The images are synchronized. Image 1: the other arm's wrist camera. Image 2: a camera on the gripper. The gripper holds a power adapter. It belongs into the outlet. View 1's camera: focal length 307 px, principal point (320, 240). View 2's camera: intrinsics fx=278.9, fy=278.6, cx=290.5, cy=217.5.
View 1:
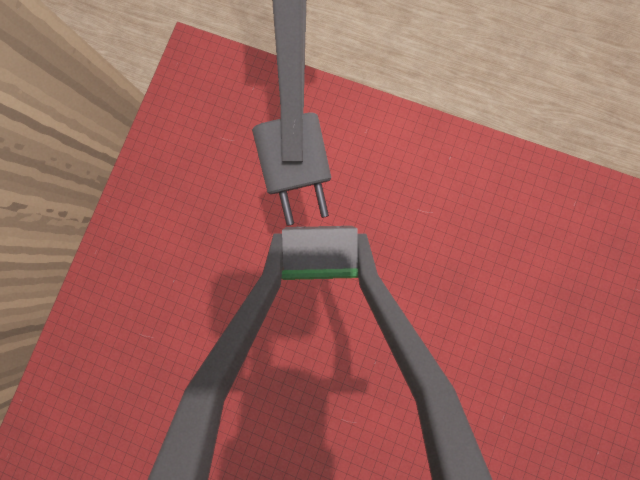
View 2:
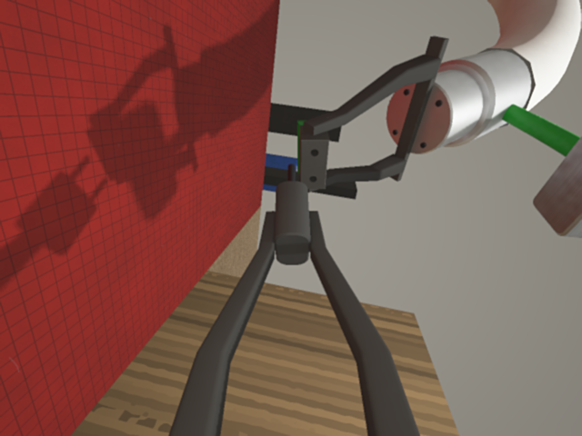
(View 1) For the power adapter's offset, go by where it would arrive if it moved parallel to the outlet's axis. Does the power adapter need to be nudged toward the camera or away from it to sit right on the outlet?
Toward it
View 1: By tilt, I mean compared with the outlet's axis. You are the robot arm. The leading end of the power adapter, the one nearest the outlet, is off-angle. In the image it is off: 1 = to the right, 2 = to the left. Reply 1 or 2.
1
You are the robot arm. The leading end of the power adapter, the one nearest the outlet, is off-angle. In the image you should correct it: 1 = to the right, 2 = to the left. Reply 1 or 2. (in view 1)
2
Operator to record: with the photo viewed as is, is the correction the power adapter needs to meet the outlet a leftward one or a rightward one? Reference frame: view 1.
Rightward
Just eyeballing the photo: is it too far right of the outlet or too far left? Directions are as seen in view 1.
It's too far left.
